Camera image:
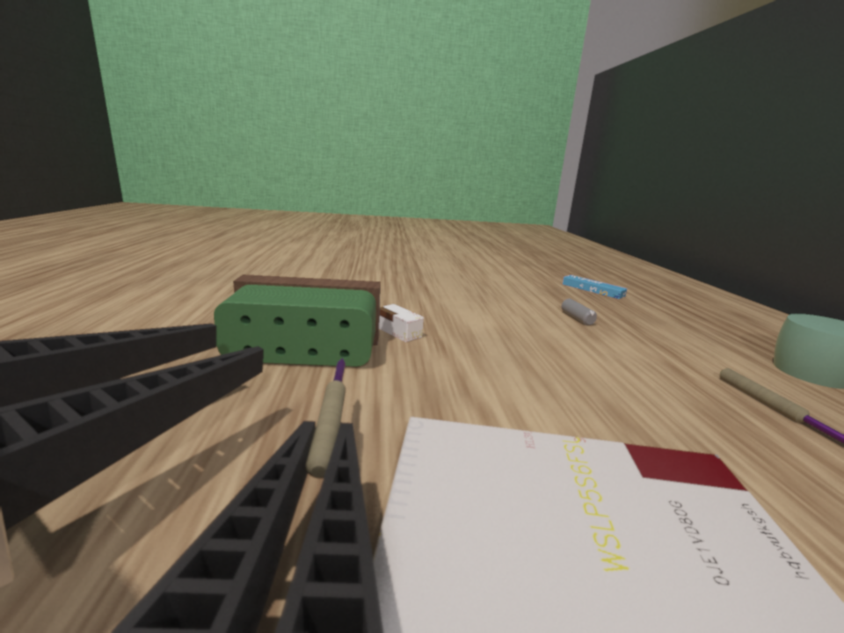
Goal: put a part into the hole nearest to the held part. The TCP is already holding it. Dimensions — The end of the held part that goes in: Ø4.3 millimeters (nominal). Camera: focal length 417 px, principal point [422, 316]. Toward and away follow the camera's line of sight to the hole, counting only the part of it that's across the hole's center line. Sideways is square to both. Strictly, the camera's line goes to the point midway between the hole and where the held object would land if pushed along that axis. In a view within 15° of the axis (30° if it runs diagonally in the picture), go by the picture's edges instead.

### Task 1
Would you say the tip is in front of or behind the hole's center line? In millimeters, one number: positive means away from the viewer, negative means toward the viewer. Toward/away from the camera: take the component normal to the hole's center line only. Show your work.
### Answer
Tip at [342, 358], hole at [344, 324]
Gap along the axis ≈ 42.0 mm
Pushed straight in, it lands at [352, 328]
Its miss has a component of 0.9 px away from the viewer
Scale that way ≈ 1.53 px/mm
Offset = 0.9 / 1.53 = 0.6 mm
Answer: +0.6
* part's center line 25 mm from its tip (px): [337, 382]
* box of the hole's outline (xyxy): [339, 319, 349, 329]
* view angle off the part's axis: 26°
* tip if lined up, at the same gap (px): [333, 354]
